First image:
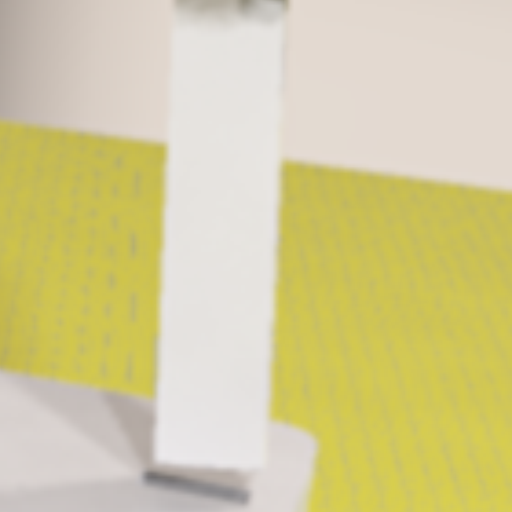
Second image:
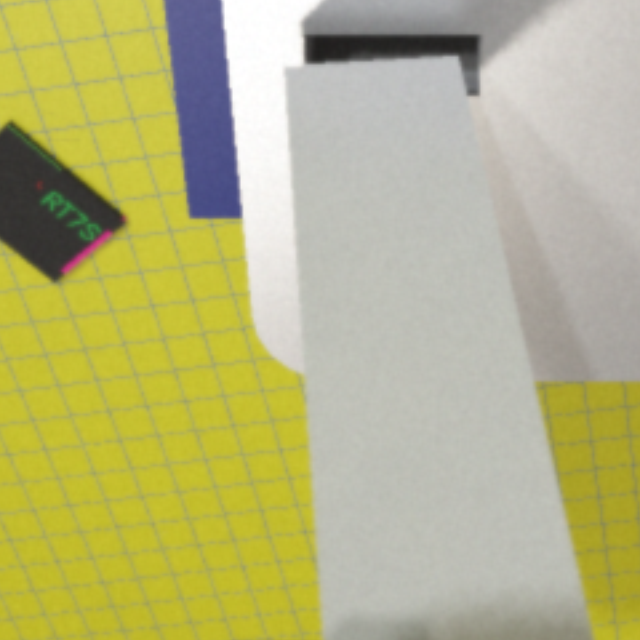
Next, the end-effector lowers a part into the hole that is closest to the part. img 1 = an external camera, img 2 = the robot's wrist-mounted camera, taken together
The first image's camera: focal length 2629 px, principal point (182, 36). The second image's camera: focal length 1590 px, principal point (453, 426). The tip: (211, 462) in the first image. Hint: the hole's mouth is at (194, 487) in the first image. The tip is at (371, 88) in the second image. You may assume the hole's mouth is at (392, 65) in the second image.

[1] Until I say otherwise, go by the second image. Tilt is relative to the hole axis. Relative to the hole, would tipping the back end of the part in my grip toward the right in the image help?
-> No
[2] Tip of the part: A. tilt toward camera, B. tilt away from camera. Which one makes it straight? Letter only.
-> B
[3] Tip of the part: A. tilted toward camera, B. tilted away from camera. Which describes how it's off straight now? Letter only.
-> A
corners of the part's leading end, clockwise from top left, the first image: (160, 452), (266, 461), (262, 472), (154, 463)
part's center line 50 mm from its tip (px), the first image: (225, 127)
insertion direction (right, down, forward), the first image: [-0.14, 0.97, 0.17]
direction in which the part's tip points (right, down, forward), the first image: [-0.04, 0.99, 0.12]
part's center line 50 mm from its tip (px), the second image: (427, 463)
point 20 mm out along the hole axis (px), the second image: (387, 178)
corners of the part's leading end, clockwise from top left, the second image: (282, 64), (457, 54), (457, 110), (286, 120)
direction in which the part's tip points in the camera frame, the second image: [-0.11, -0.67, 0.73]
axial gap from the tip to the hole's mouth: 4.2 mm
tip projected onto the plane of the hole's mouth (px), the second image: (372, 66)
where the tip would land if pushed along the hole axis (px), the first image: (206, 489)
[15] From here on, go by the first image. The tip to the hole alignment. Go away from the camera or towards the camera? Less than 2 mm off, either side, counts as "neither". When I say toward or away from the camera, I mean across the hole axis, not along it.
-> neither
